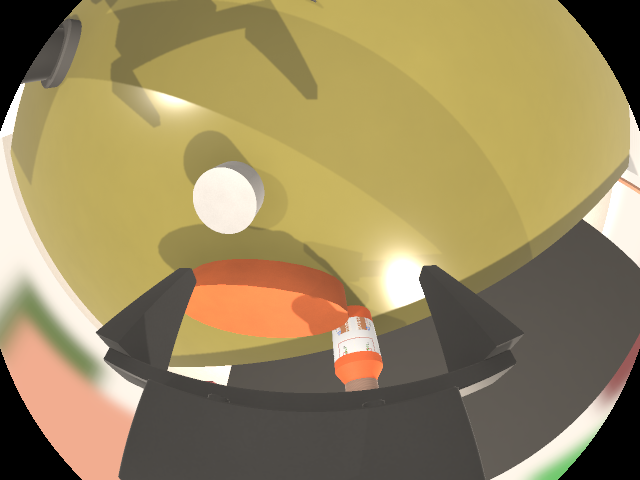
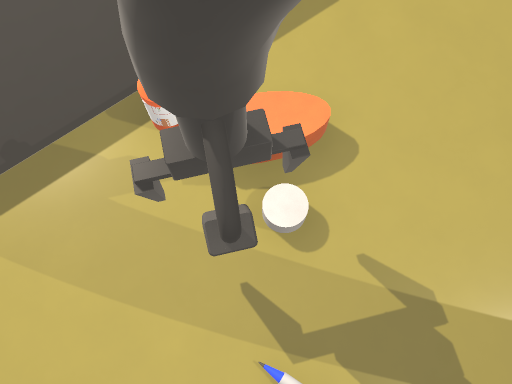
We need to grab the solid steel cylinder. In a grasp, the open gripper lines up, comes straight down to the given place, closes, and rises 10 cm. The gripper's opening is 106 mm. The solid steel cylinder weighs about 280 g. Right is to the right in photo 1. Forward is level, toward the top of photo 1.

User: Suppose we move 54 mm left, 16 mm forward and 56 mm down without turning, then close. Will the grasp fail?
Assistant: No.

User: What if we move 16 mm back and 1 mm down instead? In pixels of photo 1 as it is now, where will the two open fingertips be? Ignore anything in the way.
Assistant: (205, 297) and (411, 295)

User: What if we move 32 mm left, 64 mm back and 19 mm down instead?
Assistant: (199, 321) and (339, 327)

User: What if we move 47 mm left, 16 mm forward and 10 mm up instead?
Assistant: (110, 255) and (318, 258)

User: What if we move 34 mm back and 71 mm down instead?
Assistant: (245, 252) and (375, 250)

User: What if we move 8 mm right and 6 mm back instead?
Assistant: (211, 285) and (430, 281)

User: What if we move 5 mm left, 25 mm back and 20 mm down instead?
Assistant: (213, 285) and (388, 284)

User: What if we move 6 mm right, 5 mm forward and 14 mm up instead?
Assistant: (187, 286) and (448, 282)

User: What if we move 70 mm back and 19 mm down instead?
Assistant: (238, 330) and (382, 329)
